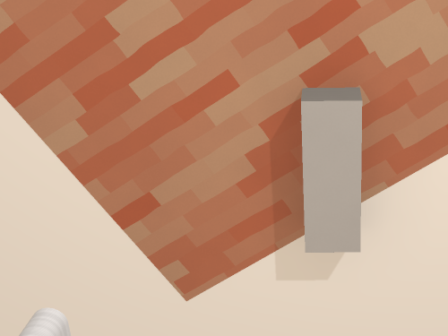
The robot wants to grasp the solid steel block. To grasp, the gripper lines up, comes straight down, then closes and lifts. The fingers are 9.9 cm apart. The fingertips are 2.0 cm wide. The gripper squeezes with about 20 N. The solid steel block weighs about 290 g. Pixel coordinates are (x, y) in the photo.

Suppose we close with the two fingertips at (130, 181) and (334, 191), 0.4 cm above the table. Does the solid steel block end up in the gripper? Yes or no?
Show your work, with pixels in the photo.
Way in: a finger hits the solid steel block at (339, 224).
Answer: No
